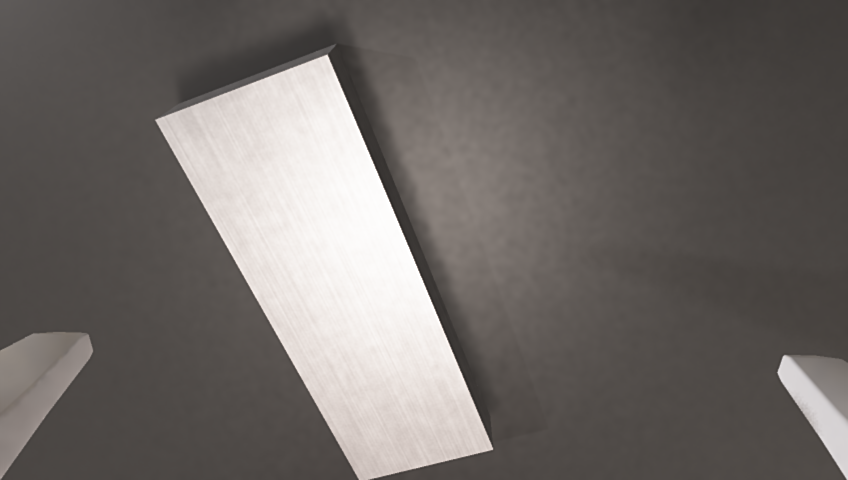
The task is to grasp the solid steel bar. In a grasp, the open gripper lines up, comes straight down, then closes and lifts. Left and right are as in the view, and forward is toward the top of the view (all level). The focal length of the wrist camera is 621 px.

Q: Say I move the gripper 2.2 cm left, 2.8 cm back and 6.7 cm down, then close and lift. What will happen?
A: It's held firmly, and lifts cleanly.

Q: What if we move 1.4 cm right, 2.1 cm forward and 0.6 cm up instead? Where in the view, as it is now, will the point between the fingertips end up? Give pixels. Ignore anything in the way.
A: (534, 253)

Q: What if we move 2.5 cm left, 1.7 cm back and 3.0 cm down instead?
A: (316, 327)

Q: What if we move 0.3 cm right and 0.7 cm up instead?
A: (451, 384)

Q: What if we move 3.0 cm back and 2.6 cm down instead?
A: (433, 393)

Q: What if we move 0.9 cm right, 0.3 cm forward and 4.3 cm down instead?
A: (475, 220)

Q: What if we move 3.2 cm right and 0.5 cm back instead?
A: (633, 382)

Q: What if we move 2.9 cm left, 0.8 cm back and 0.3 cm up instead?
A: (250, 402)
